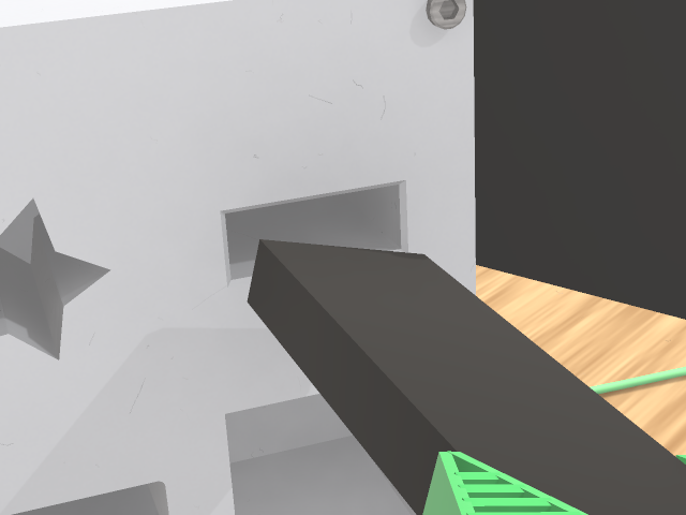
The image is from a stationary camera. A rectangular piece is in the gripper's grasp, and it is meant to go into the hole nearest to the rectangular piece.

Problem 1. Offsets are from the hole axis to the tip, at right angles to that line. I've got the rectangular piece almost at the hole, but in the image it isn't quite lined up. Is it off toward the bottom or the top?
bottom
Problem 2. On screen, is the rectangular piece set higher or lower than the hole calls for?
lower
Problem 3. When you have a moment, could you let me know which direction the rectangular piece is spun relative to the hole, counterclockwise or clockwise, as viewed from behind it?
Clockwise
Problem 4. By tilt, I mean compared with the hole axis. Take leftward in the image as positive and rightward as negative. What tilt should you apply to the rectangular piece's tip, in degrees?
-2°
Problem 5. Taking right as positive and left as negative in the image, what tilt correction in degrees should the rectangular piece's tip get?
2°
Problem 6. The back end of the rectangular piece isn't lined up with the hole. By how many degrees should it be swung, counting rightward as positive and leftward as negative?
-2°
